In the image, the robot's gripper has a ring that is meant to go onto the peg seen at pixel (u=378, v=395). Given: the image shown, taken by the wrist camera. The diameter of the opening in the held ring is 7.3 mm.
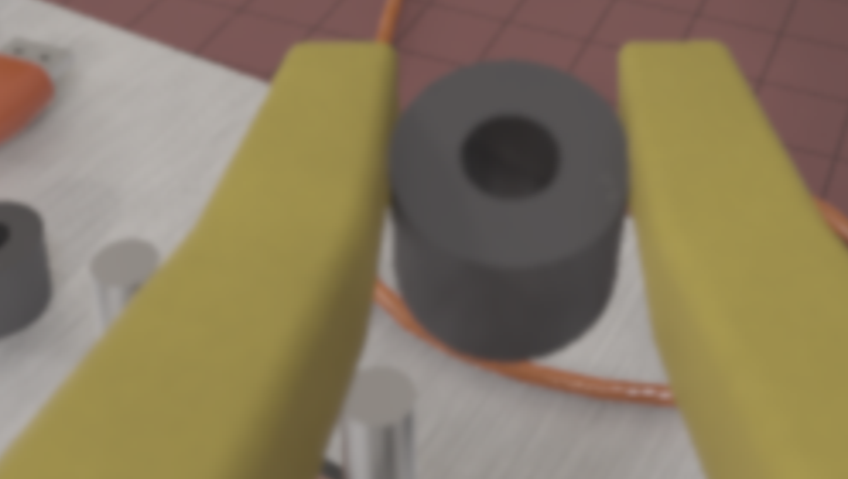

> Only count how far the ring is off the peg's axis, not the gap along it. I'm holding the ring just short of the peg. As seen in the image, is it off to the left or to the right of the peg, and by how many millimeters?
To the right, 10.2 mm
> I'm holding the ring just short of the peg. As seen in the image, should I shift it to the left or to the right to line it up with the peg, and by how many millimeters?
To the left, 10.2 mm
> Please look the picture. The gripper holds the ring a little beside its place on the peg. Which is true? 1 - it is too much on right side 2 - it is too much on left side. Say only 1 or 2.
1
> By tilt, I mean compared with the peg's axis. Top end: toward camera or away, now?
toward
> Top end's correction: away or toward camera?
away
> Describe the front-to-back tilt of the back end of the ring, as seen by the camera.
Leaning toward the camera
